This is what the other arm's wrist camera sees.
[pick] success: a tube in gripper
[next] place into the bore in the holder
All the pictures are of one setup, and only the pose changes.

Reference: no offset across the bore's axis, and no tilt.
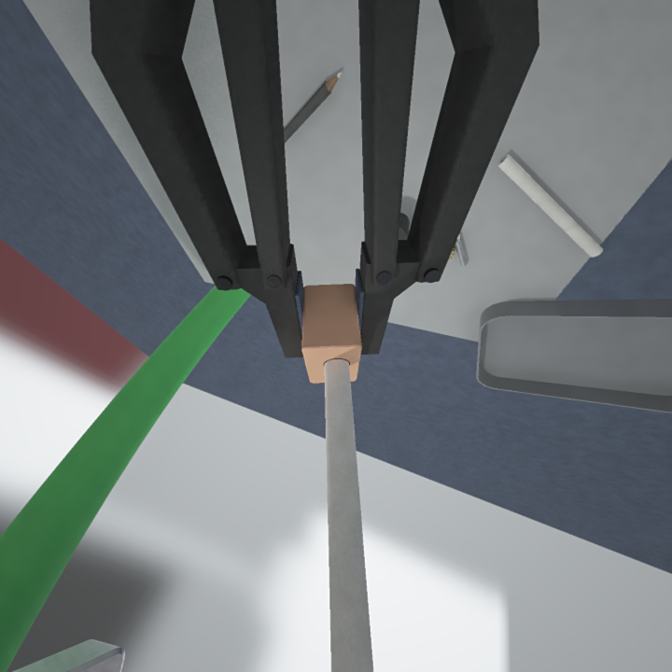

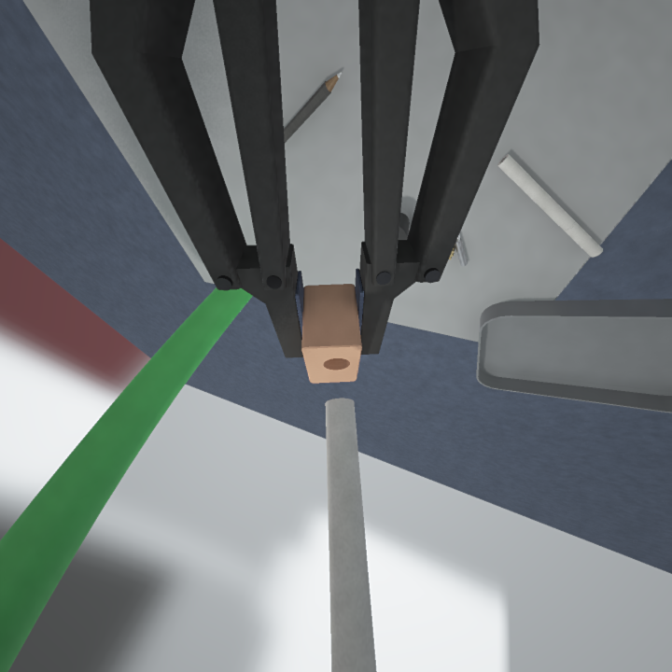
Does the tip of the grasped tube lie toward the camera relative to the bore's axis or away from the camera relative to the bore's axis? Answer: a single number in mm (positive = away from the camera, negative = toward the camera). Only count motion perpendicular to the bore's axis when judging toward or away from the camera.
-4.6
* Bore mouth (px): [336, 364]
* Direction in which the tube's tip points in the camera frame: [-0.05, -0.85, 0.53]

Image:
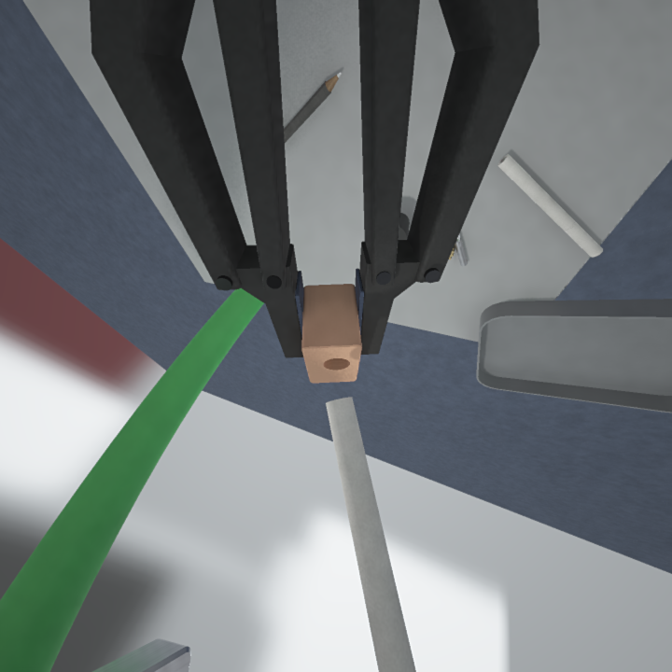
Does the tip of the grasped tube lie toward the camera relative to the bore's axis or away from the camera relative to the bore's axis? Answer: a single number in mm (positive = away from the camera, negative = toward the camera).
0.0
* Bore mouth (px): [336, 364]
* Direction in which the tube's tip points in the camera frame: [-0.21, -0.92, 0.34]

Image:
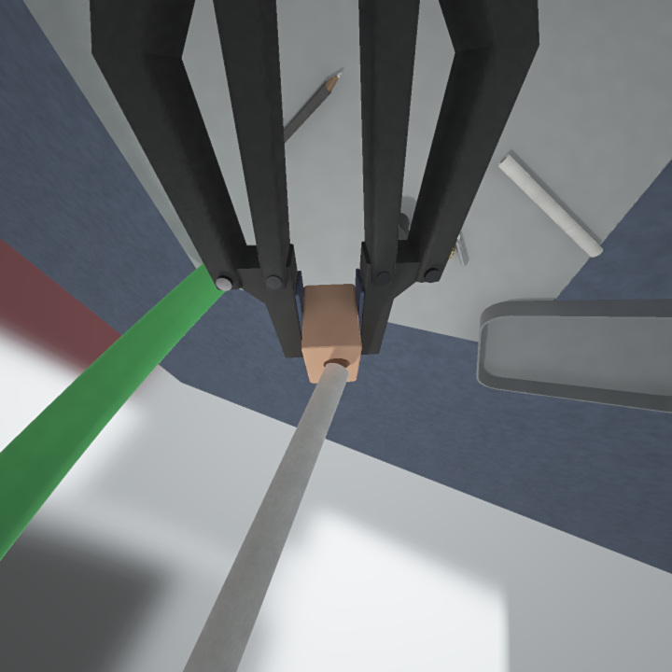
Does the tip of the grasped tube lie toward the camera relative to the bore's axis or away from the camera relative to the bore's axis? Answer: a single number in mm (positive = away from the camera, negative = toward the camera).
0.0
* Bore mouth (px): [336, 364]
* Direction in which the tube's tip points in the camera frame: [0.34, -0.70, 0.63]

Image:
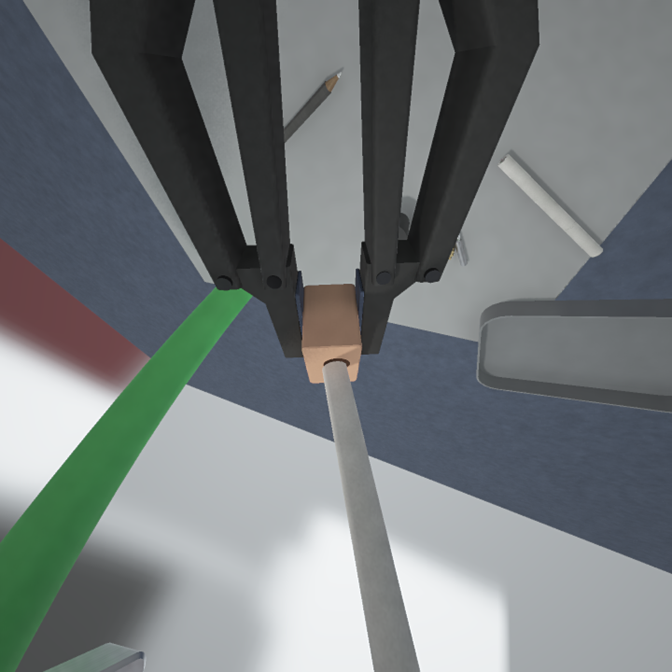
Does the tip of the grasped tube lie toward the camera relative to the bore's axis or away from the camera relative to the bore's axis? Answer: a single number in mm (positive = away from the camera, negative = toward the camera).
+1.2
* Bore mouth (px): [336, 364]
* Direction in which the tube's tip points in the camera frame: [-0.18, -0.78, 0.60]

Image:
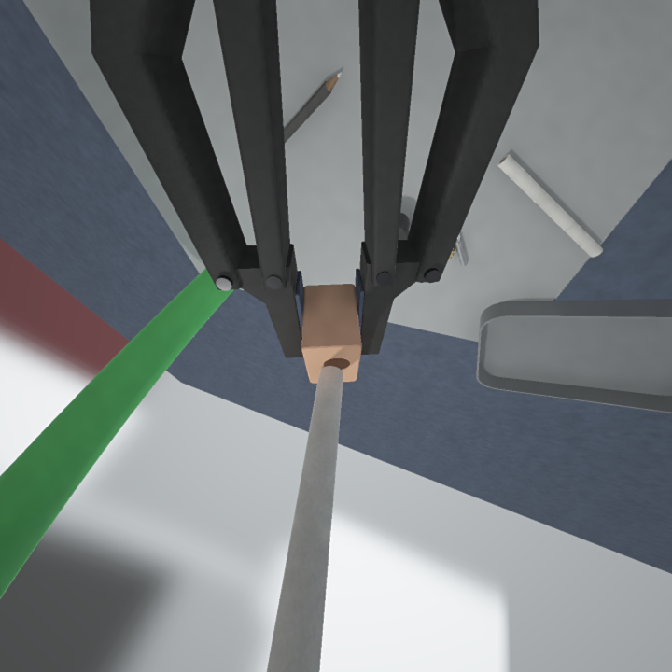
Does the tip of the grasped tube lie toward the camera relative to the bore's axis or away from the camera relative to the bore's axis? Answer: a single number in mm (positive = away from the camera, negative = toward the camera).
+4.0
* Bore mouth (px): [336, 364]
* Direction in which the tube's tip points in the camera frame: [0.08, -0.65, 0.75]
